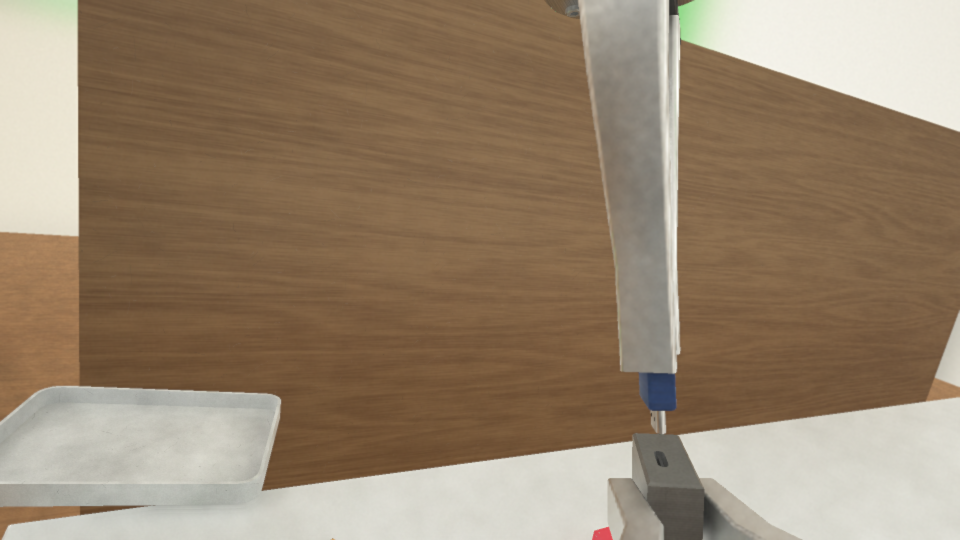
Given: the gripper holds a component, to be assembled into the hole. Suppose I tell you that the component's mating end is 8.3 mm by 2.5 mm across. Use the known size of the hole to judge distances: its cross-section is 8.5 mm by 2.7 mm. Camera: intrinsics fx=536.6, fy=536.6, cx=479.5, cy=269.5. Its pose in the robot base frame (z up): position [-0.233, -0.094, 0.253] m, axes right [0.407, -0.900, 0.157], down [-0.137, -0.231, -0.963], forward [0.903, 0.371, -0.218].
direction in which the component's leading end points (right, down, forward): [0.05, 1.00, 0.03]

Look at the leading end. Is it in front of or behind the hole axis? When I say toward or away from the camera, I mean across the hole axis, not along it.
behind

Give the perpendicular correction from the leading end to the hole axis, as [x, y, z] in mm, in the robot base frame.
[-0.9, -0.9, 0.2]

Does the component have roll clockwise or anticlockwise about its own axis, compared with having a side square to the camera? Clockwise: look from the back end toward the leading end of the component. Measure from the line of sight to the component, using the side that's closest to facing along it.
anticlockwise

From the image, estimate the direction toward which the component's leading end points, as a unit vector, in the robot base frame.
[-0.08, -0.27, -0.96]
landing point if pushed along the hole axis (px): (657, 456)

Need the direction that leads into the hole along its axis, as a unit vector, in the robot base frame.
[0.00, -0.20, -0.98]
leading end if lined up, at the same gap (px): (661, 431)

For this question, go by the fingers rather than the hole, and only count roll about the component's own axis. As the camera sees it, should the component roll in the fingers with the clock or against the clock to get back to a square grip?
with the clock

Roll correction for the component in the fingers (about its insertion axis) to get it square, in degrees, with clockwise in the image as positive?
16°
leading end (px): (658, 429)
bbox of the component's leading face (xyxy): [651, 424, 665, 434]
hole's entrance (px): (661, 458)

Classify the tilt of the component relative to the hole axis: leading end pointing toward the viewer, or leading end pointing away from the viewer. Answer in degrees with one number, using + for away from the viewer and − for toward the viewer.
-5

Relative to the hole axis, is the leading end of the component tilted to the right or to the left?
right

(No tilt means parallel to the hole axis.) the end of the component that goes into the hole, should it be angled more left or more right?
left
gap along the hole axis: 7.6 mm
